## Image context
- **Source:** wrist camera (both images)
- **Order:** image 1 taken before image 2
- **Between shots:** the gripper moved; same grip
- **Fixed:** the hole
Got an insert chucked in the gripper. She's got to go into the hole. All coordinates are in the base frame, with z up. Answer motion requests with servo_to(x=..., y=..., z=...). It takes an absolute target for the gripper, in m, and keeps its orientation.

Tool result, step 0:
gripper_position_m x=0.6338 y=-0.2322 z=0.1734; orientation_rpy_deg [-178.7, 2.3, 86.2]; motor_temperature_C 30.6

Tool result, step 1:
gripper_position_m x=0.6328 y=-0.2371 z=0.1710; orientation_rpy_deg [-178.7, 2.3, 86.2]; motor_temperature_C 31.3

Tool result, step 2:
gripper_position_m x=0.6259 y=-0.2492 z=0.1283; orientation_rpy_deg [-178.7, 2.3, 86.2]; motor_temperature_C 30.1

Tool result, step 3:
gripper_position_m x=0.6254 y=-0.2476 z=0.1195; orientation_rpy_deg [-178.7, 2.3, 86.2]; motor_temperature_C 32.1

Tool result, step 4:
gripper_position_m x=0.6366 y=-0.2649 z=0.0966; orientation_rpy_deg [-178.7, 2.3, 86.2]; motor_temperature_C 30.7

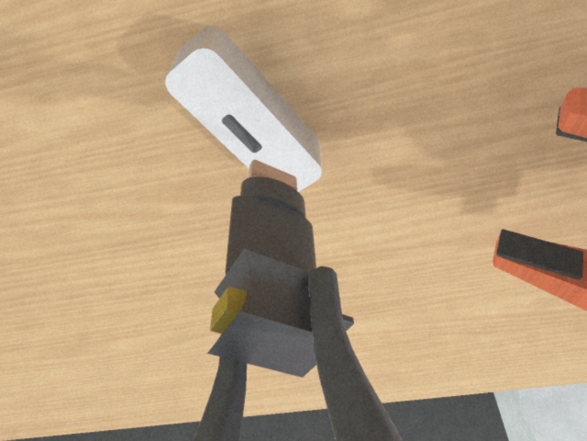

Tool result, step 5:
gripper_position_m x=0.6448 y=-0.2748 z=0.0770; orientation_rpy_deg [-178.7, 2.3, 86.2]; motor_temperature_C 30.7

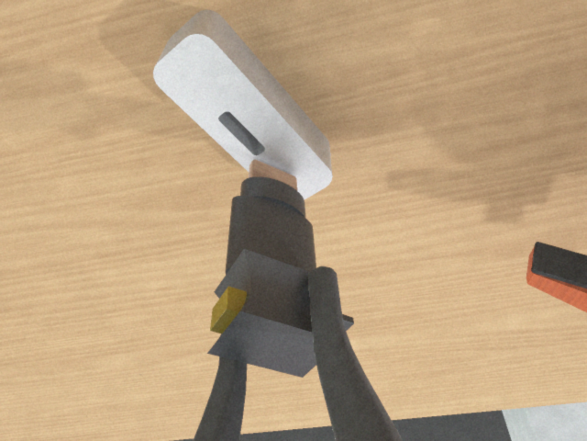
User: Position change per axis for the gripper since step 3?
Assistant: x=0.0194 y=-0.0272 z=-0.0425
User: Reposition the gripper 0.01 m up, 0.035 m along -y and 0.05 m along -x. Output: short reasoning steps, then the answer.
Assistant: Now at x=0.6448 y=-0.2748 z=0.0770
Move by x=-0.0500 y=-0.0350 z=0.0100
x: 0.6448 - 0.0500 = 0.5948
y: -0.2748 - 0.0350 = -0.3098
z: 0.0770 + 0.0100 = 0.0870
Final answer: servo_to(x=0.5948, y=-0.3098, z=0.0870)
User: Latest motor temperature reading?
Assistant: 30.7 C
